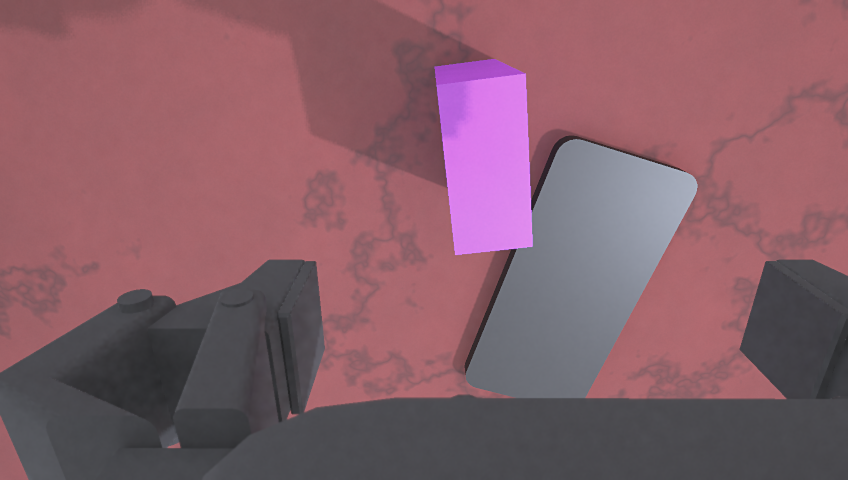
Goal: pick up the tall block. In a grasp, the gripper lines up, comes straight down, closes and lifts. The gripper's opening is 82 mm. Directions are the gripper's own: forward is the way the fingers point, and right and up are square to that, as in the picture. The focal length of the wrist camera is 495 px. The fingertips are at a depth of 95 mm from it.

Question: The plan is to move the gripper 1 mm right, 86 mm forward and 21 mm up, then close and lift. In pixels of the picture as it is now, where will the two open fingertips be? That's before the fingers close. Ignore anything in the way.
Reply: (371, 118) and (617, 117)

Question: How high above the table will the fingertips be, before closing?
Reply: 64 mm

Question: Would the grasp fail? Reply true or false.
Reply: false
